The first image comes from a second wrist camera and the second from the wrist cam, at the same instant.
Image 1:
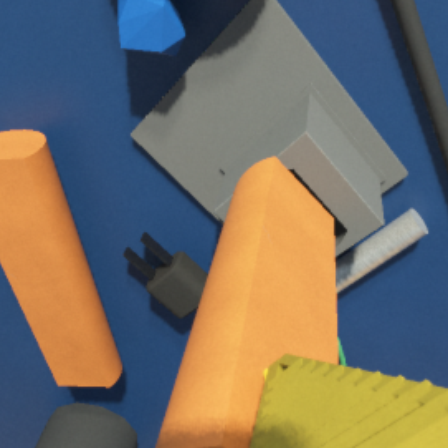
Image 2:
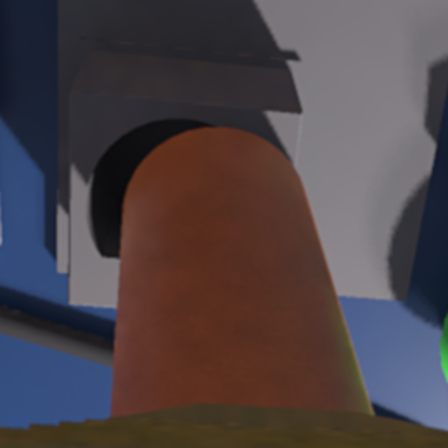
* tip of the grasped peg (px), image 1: [283, 208]
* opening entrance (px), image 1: [297, 218]
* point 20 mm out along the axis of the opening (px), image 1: [294, 249]
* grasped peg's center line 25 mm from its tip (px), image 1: [278, 242]
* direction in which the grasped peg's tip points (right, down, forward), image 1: [0.12, -0.64, 0.76]
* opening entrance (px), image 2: [180, 213]
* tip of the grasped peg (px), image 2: [216, 218]
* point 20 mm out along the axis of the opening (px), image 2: [177, 250]
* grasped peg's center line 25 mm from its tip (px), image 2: [223, 276]
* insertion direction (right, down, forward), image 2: [-0.04, -0.52, 0.85]
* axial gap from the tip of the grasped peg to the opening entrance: 2 mm
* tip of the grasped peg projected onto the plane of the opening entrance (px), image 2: [216, 214]
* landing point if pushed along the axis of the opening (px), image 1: [283, 205]
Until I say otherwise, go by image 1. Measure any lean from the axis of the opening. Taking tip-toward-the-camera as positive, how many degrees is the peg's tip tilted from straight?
-4.5 degrees
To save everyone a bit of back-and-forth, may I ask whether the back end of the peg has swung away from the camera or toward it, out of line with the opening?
Toward
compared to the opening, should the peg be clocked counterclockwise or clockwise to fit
clockwise
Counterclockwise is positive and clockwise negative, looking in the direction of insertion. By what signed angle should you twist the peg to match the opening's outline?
-2.2°
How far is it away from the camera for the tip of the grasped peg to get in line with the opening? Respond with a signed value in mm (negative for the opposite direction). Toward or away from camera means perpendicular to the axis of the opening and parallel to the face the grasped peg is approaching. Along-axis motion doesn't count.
5
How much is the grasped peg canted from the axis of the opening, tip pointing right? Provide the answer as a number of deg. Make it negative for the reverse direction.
-0.3
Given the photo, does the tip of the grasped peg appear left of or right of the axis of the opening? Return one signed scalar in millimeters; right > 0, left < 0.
-5
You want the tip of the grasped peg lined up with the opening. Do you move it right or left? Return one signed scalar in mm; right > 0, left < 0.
5
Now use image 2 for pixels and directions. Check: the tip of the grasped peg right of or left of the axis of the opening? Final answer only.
right
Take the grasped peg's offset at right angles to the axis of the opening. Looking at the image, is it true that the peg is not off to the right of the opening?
No
